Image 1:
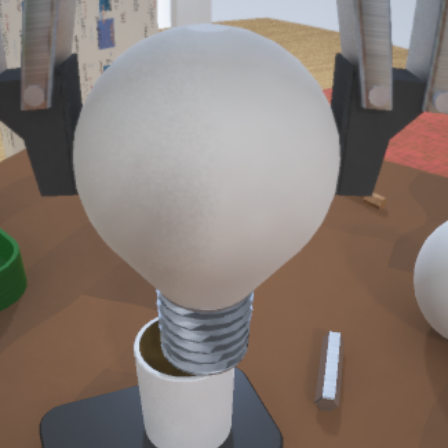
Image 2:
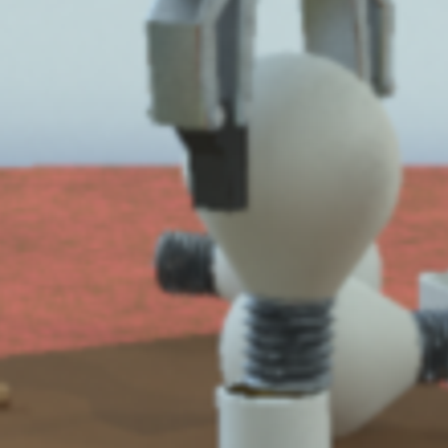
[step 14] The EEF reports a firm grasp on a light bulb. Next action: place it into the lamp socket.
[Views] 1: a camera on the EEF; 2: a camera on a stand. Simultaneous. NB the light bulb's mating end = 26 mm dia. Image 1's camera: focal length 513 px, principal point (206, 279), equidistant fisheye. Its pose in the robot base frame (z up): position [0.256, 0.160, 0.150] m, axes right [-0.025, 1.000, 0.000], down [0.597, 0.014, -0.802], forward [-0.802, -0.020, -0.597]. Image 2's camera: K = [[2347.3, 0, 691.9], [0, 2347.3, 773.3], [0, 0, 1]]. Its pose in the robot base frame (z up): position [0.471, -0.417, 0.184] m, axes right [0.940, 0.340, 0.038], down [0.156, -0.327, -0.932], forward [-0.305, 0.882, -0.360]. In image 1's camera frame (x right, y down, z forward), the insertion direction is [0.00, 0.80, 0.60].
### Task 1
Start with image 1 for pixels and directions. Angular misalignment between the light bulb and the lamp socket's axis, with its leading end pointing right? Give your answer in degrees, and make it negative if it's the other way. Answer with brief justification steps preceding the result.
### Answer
Leading end at (204, 344)
50 mm back along its center line: (206, 193)
If it were straight, that would be at (204, 188)
The difference has a component of 1.7 px right
At about 4.32 px/mm, that's 1.7 / 4.32 = 0.4 mm
Its tail end leans asin(0.4 / 50) = 0° that way
Answer: 0

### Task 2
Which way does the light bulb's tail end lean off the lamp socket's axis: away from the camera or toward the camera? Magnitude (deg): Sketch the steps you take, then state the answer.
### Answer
Leading end at (204, 344)
50 mm back along its center line: (206, 193)
If it were straight, that would be at (204, 188)
The difference has a component of 4.9 px toward the camera
At about 1.95 px/mm, that's 4.9 / 1.95 = 2.5 mm
Its tail end leans asin(2.5 / 50) = 3° that way, so its leading end points away from the camera
Answer: toward, 3 deg

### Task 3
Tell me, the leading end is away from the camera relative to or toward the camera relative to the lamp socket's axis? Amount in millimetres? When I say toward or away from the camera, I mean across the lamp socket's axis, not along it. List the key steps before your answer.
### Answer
Image 1: leading end at (204, 344), lamp socket at (184, 343)
Image 2: leading end at (287, 383), lamp socket at (273, 389)
Let g be the gap along the axis, d the offset away from image 1's camera, and s the offset to the right in image 1
s ≈ 5.8 mm
In image 1 it looks -0.5 mm out along the axis: 0.72 g + 0.69 d - 0.02 s = -0.5
In image 2 it looks 3.9 mm across the axis (right is positive): -0.9 d + 0.44 s = 3.9
Solving: g = 0.9 mm, d = -1.5 mm
Answer: toward, 1.5 mm
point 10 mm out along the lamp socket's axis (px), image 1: (183, 317)
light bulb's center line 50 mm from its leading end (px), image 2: (292, 201)
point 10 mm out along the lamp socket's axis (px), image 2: (272, 353)
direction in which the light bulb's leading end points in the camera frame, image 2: [-0.09, 0.93, 0.37]
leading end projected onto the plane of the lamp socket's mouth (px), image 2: (287, 386)
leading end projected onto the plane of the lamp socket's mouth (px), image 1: (204, 346)
